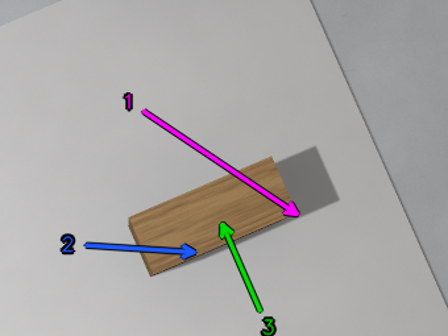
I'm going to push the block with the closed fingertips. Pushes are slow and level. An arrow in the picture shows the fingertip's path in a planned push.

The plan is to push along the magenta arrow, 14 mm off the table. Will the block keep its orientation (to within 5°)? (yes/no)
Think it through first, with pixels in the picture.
The push goes from [144, 111] to [296, 214].
In the picture, it goes mostly right.
The center of mass is at [207, 219].
The push's line passes above the center of mass.
Pushing right, above the center of mass, turns it clockwise.
Answer: no
